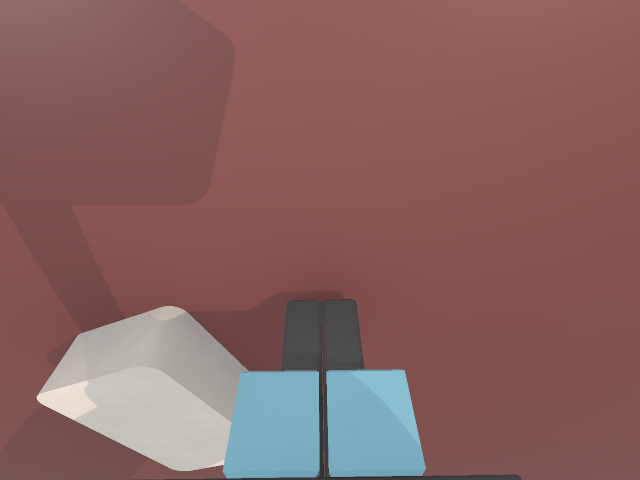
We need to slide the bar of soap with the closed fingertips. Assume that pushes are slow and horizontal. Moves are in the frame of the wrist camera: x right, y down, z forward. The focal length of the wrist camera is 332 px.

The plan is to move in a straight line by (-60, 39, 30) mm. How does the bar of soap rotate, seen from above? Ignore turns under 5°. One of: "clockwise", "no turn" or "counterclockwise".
no turn
